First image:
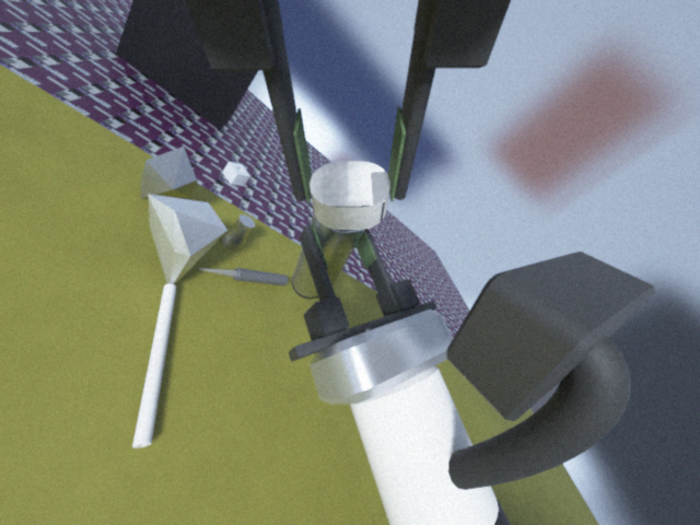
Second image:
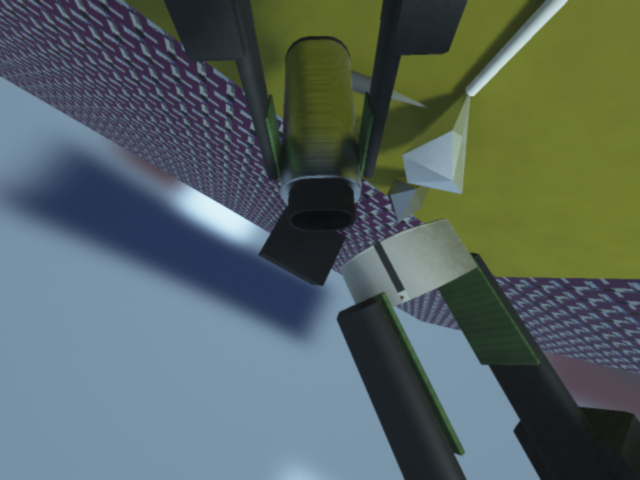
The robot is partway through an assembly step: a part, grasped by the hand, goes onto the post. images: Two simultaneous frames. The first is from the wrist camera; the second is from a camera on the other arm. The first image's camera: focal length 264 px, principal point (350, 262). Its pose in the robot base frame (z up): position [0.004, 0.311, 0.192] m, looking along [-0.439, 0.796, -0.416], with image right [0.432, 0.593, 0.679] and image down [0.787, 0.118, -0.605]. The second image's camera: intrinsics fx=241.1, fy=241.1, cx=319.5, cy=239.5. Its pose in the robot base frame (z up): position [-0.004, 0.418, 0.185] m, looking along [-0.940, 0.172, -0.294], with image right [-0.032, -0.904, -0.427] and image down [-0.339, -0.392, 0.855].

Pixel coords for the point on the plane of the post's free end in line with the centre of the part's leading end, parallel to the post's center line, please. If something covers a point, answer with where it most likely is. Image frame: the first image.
(337, 235)
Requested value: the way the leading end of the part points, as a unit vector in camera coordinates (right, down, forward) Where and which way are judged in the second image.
[-0.39, -0.87, 0.29]
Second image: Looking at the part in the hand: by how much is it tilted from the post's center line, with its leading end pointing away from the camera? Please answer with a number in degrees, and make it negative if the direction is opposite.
-5
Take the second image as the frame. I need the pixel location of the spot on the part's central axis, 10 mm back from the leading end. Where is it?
(409, 276)
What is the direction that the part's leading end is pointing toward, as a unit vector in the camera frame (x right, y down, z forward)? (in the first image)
[0.01, 0.52, 0.85]
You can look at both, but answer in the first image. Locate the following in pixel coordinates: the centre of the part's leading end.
(350, 206)
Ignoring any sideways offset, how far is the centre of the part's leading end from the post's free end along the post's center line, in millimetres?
20.7 mm
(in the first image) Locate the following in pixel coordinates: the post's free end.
(349, 200)
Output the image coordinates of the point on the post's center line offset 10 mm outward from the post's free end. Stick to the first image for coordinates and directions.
(354, 187)
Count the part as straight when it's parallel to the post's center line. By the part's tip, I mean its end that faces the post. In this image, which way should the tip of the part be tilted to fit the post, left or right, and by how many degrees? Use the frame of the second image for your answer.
Right, 21 degrees
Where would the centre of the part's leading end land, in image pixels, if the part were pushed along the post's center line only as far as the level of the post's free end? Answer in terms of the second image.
(384, 186)
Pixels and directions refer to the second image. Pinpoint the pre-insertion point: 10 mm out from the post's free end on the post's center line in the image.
(322, 243)
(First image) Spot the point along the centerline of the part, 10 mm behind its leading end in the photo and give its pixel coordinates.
(350, 190)
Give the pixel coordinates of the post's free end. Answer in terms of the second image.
(321, 221)
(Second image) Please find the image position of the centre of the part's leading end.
(392, 245)
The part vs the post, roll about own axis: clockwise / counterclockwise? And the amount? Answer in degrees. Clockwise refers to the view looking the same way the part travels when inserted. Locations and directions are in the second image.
clockwise, 25°
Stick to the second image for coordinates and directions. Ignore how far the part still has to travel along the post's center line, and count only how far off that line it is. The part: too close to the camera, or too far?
Too close
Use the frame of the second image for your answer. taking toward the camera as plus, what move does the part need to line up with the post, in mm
-23.8 mm
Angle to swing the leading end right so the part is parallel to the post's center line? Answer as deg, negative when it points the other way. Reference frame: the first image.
-17
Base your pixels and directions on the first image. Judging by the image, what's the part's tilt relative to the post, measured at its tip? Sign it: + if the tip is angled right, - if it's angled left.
17°
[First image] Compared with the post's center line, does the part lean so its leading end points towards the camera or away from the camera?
away
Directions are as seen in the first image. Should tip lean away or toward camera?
toward
